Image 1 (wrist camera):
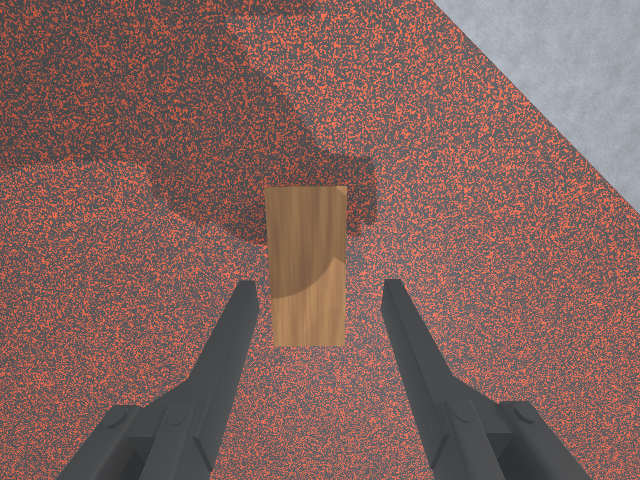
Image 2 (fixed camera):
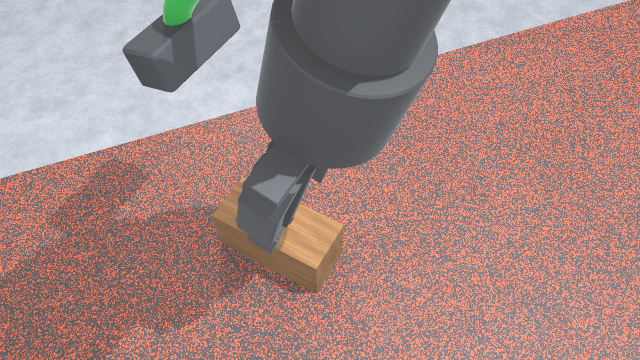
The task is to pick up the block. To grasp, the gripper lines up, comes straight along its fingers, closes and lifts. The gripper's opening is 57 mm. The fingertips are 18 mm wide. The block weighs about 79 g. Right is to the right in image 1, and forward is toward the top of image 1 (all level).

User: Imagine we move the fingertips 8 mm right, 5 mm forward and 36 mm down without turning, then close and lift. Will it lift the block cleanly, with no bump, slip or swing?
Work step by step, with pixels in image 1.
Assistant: Open fingertips: (284, 262) and (381, 261)
Their height above the table: 18 mm
Way in: a finger hits the block at (271, 302).
Answer: No.
